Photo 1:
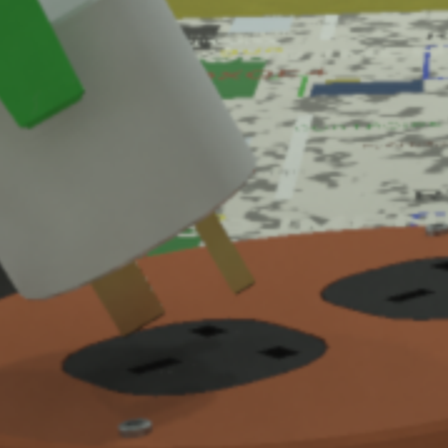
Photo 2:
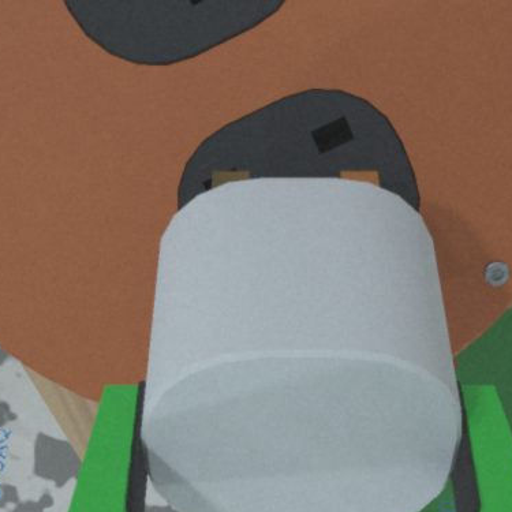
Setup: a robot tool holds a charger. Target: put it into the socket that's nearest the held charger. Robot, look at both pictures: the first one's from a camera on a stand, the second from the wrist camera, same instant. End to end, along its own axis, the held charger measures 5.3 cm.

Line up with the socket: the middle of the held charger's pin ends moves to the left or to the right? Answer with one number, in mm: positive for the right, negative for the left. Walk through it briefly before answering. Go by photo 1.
Tip at (184, 300), socket at (193, 355)
Gap along the axis ≈ 9.0 mm
Pushed straight in, it lands at (190, 353)
Its miss has a component of 3.3 px to the left
Scale that way ≈ 6.13 px/mm
Offset = 3.3 / 6.13 = 0.5 mm
So: 0.5

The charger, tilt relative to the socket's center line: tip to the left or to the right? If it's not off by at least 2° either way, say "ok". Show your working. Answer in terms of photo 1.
Tip at (184, 300)
30 mm back along its center line: (91, 145)
If it were straight, that would be at (163, 122)
The difference has a component of 74.1 px to the left
At about 6.28 px/mm, that's 74.1 / 6.28 = 11.8 mm
Its back end leans asin(11.8 / 30) = 23° that way, so its tip points to the right
So: Right

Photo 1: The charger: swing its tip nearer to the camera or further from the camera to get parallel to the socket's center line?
Nearer

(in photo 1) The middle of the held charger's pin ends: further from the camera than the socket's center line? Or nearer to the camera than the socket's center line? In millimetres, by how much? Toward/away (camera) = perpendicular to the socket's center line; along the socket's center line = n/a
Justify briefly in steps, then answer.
Photo 1: tip at (184, 300), socket at (193, 355)
Photo 2: tip at (293, 222), socket at (298, 206)
Let g be the gap along the axis, d the offset away from photo 1's camera, and s the offset to the right in photo 1
s ≈ -0.5 mm
In photo 1 it looks 9.0 mm out along the axis: 0.96 g + 0.26 d = 9.0
In photo 2 it looks -1.3 mm across the axis (right is positive): -0.97 d + 0.23 s = -1.3
Solving: g = 9.0 mm, d = 1.2 mm
So: Further, 1.2 mm

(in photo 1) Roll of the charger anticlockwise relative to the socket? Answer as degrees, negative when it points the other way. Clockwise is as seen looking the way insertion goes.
-25
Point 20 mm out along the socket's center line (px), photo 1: (180, 237)
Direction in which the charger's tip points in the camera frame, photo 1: [0.46, 0.85, 0.26]
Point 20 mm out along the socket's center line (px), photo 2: (303, 237)
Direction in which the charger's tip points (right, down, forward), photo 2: [0.00, -0.75, 0.66]
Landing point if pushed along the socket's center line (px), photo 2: (291, 208)

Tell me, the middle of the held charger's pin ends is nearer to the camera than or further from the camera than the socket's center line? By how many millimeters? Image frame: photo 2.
Further, 0.2 mm
